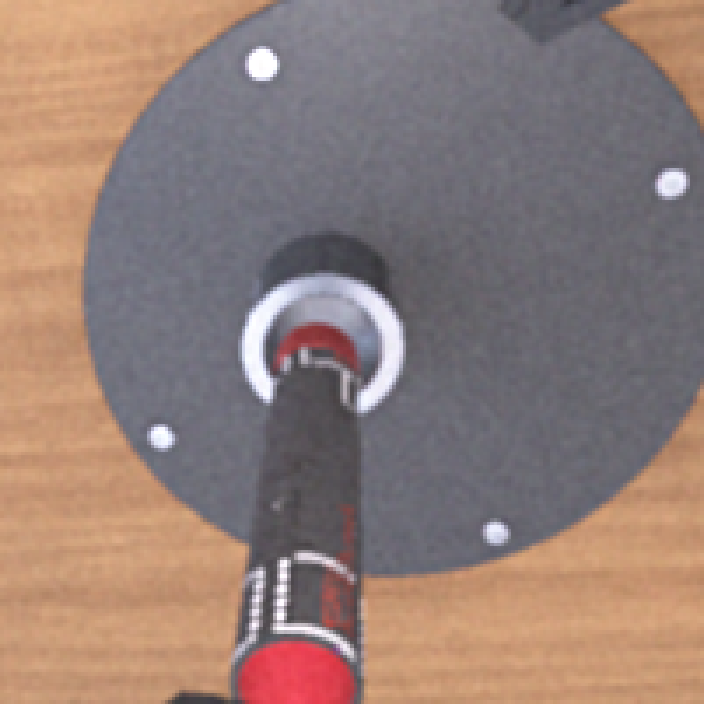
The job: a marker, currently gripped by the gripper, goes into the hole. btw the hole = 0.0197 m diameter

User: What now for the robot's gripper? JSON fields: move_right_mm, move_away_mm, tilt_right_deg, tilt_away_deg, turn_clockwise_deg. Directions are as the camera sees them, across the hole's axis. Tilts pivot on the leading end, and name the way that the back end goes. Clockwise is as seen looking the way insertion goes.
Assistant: {"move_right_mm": 0.7, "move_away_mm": -1.2, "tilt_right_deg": 0, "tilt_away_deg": 0, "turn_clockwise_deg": 0}
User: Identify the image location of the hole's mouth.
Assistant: (321, 351)
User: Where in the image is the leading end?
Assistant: (317, 358)
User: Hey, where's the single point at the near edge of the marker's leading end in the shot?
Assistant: (319, 325)
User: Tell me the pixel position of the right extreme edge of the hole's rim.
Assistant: (379, 353)
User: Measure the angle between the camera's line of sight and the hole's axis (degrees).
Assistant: 23
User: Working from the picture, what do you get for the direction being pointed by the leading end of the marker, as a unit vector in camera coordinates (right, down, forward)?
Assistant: [0.14, -0.51, 0.85]
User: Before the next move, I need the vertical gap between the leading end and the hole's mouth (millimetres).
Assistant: 0.2
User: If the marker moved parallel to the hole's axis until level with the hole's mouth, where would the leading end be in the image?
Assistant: (317, 357)
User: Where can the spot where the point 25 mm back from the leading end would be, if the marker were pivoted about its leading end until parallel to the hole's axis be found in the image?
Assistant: (313, 424)
